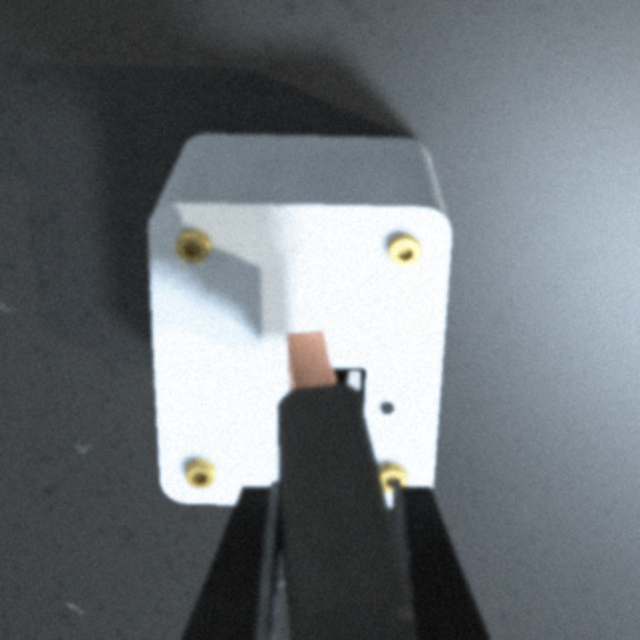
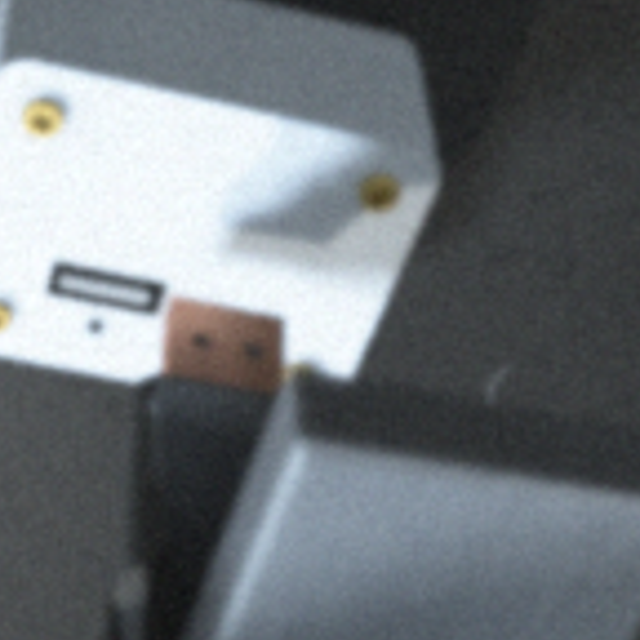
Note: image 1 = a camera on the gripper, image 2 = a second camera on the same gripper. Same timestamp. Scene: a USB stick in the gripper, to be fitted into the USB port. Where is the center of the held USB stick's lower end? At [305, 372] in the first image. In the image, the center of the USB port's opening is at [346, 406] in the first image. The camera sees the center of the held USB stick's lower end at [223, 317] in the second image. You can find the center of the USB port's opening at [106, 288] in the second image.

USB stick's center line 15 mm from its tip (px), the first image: [322, 478]
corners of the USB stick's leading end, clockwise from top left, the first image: [285, 331], [324, 327], [324, 412], [287, 416]
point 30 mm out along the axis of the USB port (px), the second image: [98, 492]
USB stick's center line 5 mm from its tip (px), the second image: [222, 354]
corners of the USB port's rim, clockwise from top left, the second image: [53, 258], [169, 282], [157, 317], [43, 294]
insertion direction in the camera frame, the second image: [0.00, -0.71, 0.70]
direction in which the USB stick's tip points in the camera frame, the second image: [0.05, -0.80, 0.59]
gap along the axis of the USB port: 7.3 mm
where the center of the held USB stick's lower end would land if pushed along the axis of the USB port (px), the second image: [222, 271]
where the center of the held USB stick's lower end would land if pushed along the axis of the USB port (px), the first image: [307, 332]
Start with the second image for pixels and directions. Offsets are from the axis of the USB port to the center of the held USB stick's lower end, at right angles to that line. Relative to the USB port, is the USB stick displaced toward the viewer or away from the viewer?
Toward the viewer
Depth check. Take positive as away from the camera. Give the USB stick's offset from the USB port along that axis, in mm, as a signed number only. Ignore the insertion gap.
-2.2
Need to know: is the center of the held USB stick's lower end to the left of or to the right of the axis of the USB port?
right
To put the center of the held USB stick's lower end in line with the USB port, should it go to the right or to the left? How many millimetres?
12.2 mm left
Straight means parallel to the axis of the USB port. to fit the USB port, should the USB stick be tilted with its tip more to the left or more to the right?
left
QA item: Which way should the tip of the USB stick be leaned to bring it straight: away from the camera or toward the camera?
The tip should be leaned 8° away from the camera.
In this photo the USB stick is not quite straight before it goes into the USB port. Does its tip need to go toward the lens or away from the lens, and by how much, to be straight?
Away from the lens, 8°
